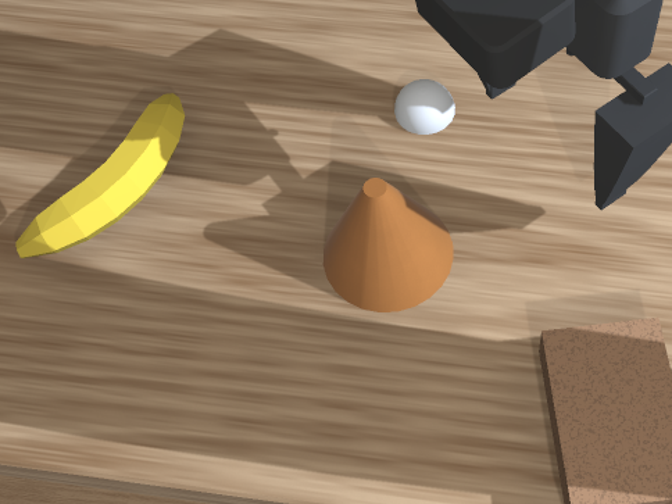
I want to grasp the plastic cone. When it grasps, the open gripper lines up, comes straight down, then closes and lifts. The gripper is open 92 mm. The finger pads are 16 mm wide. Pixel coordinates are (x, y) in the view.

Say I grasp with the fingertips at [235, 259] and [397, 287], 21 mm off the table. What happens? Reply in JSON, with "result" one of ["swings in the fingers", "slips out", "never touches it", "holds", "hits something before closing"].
{"result": "hits something before closing"}
